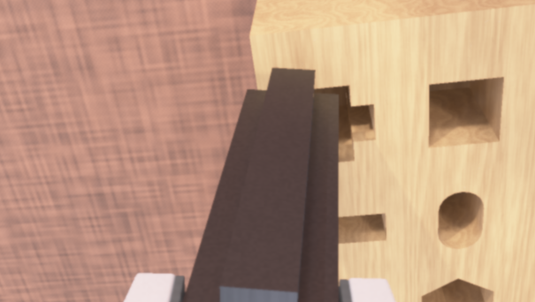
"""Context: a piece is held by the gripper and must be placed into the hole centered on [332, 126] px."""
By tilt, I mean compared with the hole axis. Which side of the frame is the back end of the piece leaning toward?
Left
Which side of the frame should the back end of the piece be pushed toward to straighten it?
Right
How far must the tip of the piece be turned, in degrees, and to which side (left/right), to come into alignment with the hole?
3 degrees, left
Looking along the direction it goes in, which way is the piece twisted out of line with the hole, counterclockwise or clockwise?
It's twisted 9° clockwise out of line.
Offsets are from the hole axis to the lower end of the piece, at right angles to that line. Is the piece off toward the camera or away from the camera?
toward the camera
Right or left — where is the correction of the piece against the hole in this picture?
Right
